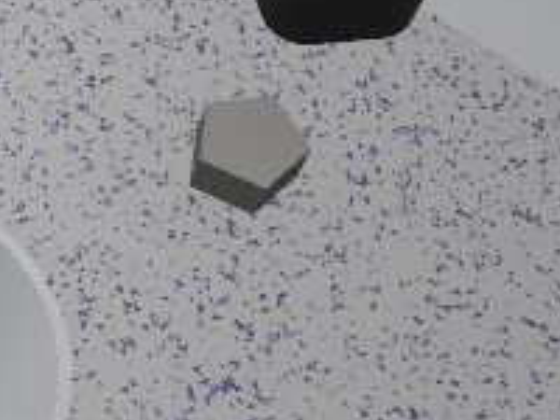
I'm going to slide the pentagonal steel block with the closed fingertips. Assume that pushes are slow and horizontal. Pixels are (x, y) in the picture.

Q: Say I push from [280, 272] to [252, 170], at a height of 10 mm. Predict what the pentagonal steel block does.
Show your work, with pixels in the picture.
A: In the picture, it goes mostly up.
The center of mass is at [245, 152]. Projected to the push's height, it's at [247, 148].
The push's line passes through the center of mass.
Pushing up, through the center of mass, slides it with almost no turn.
Answer: It slides along with almost no turn.
